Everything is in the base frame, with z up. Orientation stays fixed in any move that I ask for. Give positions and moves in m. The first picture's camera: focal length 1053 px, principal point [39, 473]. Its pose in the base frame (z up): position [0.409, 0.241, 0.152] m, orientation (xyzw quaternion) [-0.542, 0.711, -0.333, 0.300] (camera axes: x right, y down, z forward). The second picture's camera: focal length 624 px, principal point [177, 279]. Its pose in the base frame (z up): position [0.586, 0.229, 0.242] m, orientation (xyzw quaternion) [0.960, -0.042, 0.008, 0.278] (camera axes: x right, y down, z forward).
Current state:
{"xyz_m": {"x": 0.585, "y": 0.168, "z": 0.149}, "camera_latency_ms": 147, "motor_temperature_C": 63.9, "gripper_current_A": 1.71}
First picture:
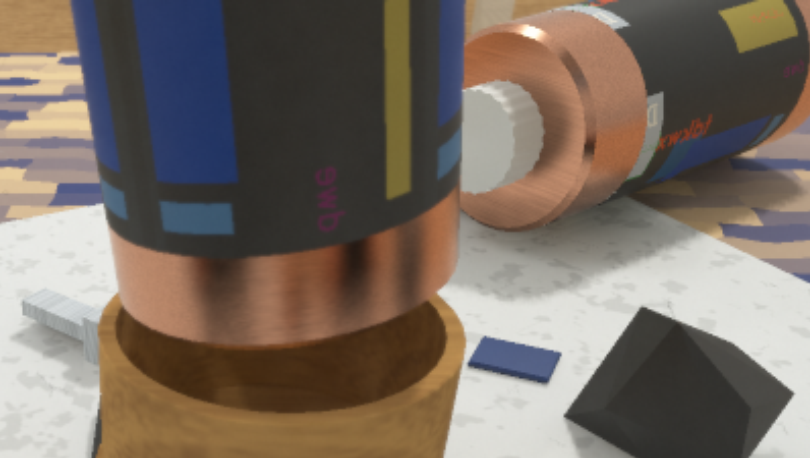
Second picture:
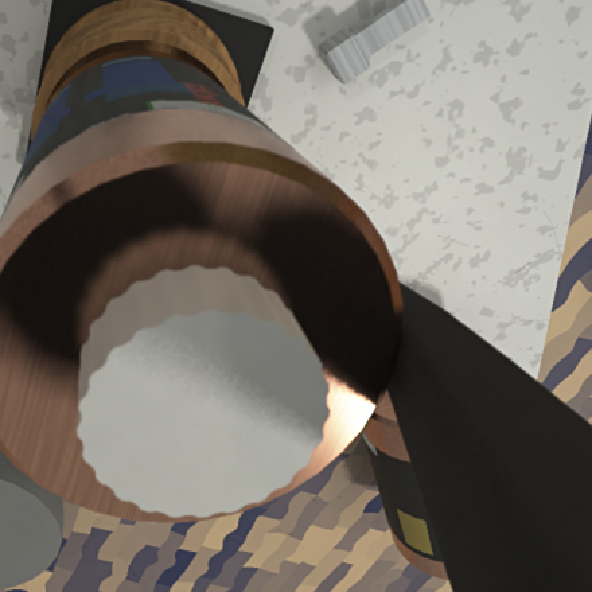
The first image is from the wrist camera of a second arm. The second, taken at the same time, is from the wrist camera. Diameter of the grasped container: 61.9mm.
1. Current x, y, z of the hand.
{"x": 0.585, "y": 0.168, "z": 0.149}

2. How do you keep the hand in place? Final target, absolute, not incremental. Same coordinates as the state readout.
{"x": 0.585, "y": 0.168, "z": 0.149}

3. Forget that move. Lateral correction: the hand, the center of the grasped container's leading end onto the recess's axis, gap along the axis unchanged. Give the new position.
{"x": 0.585, "y": 0.168, "z": 0.149}

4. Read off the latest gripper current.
1.71 A
